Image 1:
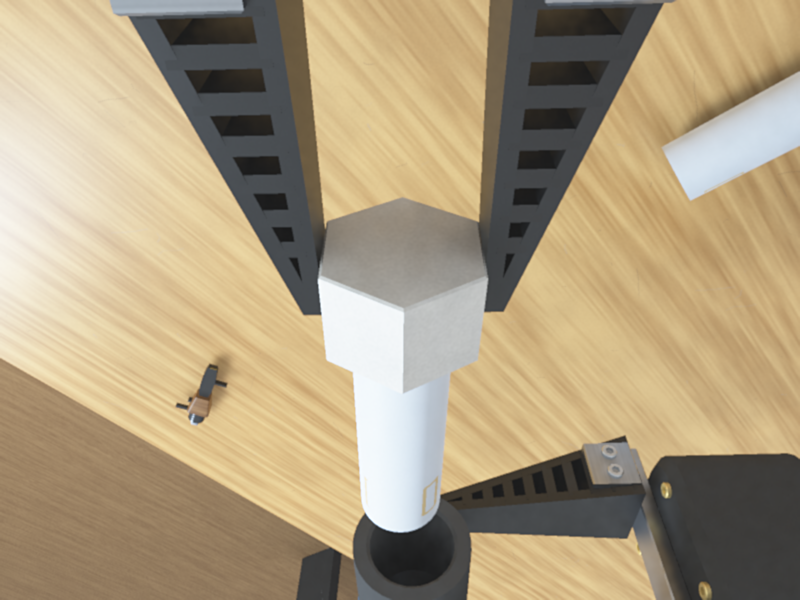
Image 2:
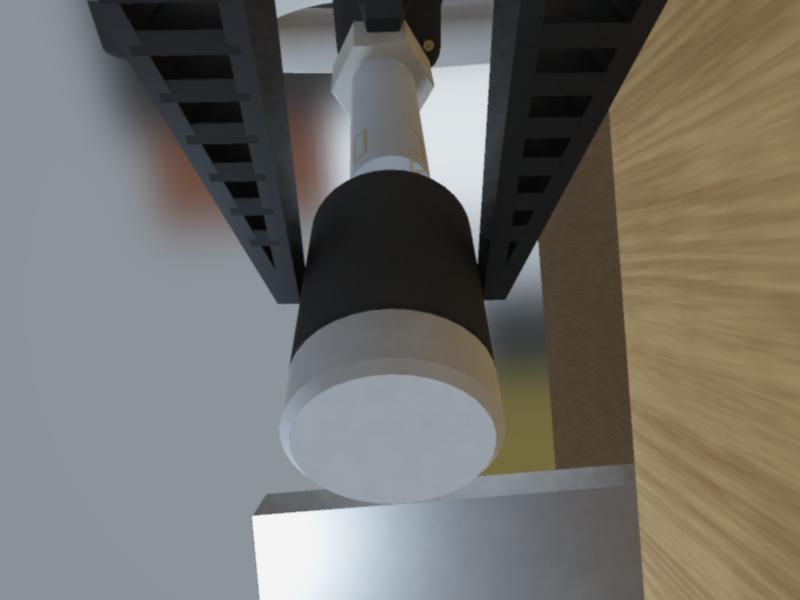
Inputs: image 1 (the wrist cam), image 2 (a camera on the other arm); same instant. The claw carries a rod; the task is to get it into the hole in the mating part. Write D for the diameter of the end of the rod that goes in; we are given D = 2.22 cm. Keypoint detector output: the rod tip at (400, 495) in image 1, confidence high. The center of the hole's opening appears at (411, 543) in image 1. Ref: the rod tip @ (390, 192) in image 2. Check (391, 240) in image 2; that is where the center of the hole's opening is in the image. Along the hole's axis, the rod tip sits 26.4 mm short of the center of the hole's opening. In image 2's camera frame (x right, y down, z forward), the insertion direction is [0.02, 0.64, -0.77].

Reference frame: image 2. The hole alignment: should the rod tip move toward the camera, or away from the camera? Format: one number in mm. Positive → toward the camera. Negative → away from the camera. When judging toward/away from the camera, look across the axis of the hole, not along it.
3
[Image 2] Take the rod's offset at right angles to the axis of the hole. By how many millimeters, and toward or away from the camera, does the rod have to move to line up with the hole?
3 mm toward the camera.
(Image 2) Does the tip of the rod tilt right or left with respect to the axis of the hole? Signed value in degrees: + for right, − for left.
2
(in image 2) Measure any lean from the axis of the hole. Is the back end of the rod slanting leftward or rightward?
It slants leftward.
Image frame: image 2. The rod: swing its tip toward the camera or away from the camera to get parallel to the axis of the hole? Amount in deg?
toward, 1 deg
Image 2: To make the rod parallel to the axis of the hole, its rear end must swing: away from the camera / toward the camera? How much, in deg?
away, 1 deg
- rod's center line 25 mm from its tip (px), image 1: (401, 443)
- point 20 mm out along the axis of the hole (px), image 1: (411, 507)
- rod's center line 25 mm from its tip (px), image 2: (387, 147)
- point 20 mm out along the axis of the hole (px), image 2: (391, 196)
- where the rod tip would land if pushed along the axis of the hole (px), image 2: (391, 251)
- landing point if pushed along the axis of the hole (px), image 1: (402, 543)
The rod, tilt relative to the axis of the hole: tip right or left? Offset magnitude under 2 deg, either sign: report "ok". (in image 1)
ok
